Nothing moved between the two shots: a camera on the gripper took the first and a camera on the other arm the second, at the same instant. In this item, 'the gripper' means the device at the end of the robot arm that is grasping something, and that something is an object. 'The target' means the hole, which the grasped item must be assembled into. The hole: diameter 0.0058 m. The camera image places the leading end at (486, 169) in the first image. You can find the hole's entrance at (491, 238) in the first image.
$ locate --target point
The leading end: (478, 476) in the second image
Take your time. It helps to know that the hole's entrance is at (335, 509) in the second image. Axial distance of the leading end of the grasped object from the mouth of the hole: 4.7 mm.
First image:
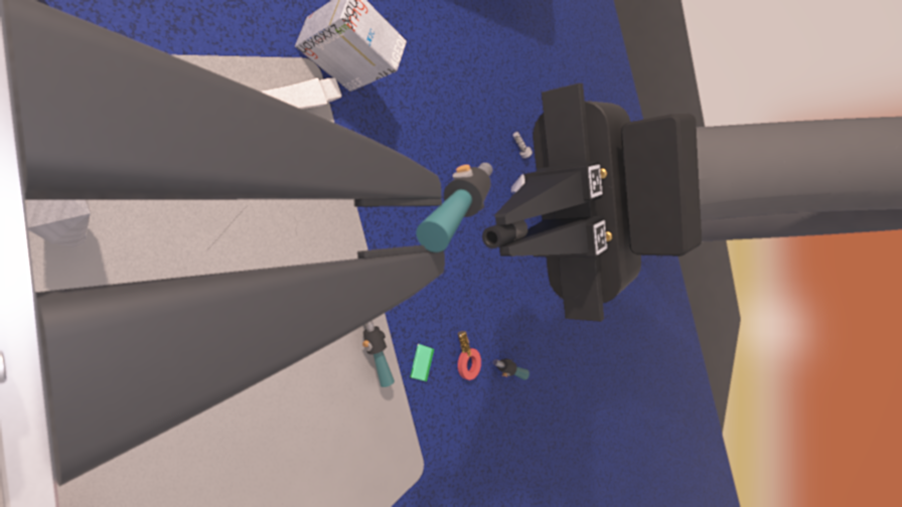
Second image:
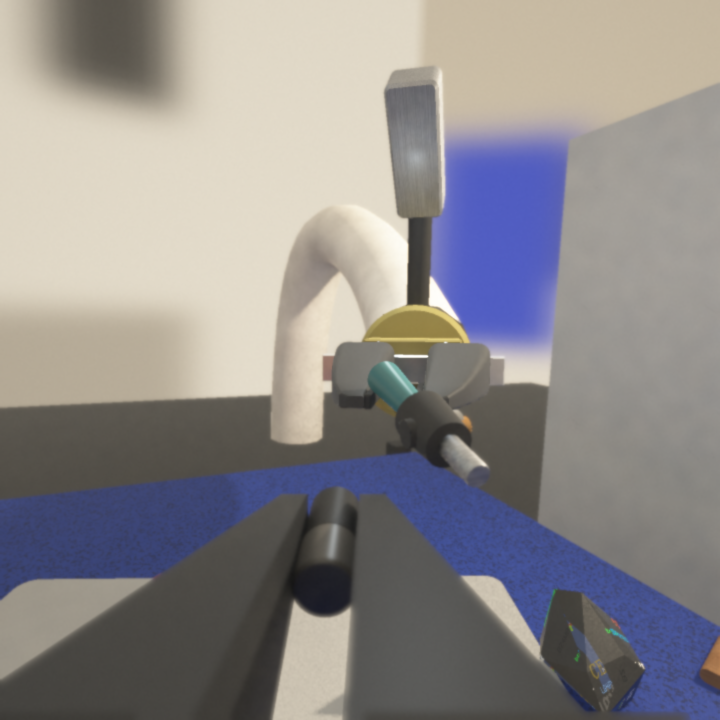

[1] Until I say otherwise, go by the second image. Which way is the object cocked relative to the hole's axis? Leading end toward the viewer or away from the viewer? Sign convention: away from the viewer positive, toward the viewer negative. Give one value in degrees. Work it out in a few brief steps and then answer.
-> Leading end at (478, 476)
50 mm back along its center line: (389, 383)
If it were straight, that would be at (440, 410)
The difference has a component of 39.4 px toward the viewer
At about 3.21 px/mm, that's 39.4 / 3.21 = 12.3 mm
Its tail end leans asin(12.3 / 50) = 14° that way, so its leading end points away from the viewer
So: 14

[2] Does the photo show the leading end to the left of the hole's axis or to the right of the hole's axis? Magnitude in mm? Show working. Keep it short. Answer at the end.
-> Leading end at (478, 476), hole at (335, 509)
Gap along the axis ≈ 4.7 mm
Pushed straight in, it lands at (484, 486)
Its miss has a component of 150.1 px to the right
Scale that way ≈ 5.2 px/mm
Offset = 150.1 / 5.2 = 28.9 mm
So: Right, 28.9 mm

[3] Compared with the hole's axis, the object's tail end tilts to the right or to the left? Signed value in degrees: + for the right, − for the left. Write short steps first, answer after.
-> Leading end at (478, 476)
50 mm back along its center line: (389, 383)
If it were straight, that would be at (440, 410)
The difference has a component of 46.3 px to the left
At about 3.31 px/mm, that's 46.3 / 3.31 = 14.0 mm
Its tail end leans asin(14.0 / 50) = 16° that way, so its leading end points to the right
So: -16
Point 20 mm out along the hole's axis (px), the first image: (464, 248)
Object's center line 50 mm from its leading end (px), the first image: (437, 230)
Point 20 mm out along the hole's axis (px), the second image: (341, 469)
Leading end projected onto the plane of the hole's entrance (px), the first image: (492, 168)
